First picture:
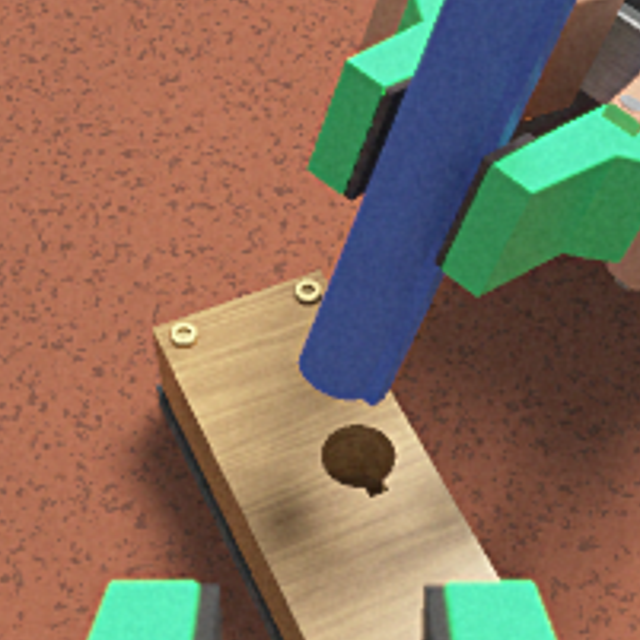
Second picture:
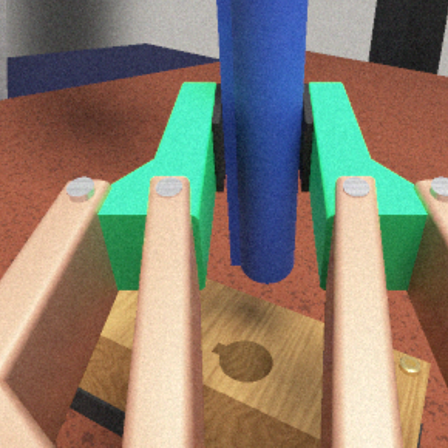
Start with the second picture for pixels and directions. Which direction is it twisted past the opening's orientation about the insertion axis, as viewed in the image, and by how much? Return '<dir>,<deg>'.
counterclockwise,26
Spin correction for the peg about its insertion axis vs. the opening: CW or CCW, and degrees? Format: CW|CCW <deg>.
CW 26
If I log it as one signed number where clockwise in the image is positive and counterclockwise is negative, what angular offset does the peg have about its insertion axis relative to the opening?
-26°
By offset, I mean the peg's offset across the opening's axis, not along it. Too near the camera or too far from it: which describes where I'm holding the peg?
Too far from it.
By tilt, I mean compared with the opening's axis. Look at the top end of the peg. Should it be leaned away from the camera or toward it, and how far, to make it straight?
Away from the camera, 21 degrees
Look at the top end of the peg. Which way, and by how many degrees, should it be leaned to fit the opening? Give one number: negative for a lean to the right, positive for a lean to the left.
-4°
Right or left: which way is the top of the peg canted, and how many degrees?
Left, 4 degrees
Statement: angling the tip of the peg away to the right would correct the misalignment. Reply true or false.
false
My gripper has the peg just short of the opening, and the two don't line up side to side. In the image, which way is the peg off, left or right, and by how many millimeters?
Right, 3 mm
